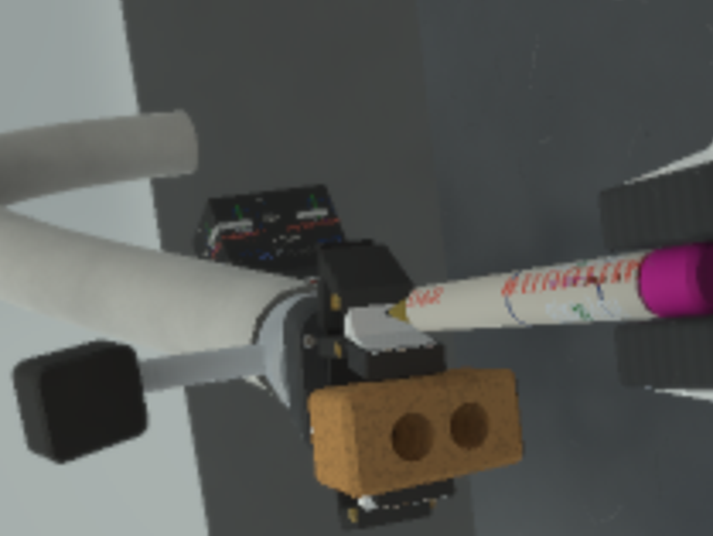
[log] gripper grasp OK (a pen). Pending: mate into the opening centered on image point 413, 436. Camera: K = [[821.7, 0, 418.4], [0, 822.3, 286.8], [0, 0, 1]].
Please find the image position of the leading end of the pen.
[386, 313]
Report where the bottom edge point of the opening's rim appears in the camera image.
[411, 461]
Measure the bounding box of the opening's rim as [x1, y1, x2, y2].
[391, 412, 434, 461]
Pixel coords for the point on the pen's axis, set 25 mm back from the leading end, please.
[432, 307]
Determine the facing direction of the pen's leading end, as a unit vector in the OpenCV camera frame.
[-0.47, 0.07, 0.88]
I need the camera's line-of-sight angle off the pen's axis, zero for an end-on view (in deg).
26
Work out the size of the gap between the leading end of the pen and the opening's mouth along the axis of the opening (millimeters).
5
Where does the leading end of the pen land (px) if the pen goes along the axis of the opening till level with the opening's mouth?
[377, 313]
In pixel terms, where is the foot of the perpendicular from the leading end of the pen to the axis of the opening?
[422, 438]
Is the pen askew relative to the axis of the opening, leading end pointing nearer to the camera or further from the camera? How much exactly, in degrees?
0 degrees
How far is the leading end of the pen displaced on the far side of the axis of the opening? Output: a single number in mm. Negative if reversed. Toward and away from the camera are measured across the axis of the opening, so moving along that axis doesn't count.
-12
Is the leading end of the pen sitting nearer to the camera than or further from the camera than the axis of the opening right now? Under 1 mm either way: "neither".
Nearer
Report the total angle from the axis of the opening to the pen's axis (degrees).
0
